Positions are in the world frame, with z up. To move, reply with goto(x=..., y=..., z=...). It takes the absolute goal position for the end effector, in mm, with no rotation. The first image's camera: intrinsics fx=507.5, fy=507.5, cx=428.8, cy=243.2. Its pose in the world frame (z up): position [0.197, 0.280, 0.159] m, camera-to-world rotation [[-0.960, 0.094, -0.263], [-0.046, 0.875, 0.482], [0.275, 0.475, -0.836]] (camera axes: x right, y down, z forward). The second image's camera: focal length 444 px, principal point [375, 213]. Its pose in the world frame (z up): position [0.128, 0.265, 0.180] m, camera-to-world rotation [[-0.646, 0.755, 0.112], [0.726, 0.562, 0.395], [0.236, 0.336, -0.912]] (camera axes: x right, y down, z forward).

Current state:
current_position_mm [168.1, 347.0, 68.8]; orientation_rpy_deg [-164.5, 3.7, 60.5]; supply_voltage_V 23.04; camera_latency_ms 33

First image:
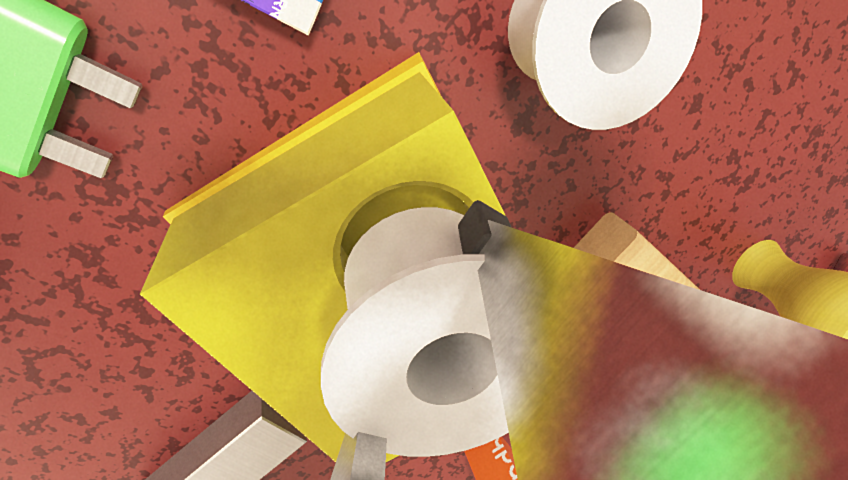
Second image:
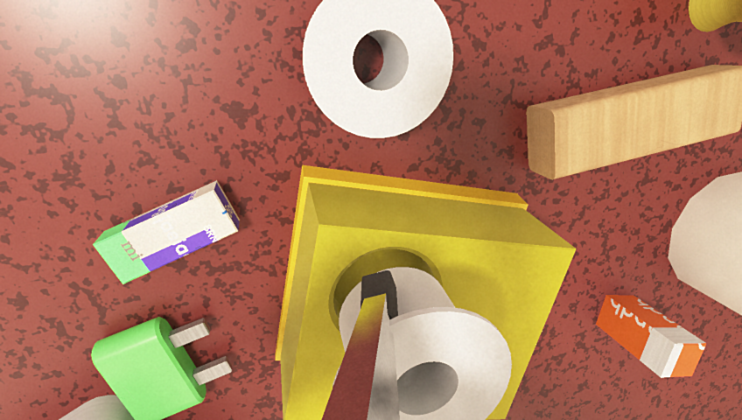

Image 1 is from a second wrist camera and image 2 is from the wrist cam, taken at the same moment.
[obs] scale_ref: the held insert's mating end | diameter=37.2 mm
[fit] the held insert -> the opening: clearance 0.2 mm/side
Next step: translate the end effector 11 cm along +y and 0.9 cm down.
goto(x=168.1, y=457.0, z=59.8)

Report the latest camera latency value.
33 ms
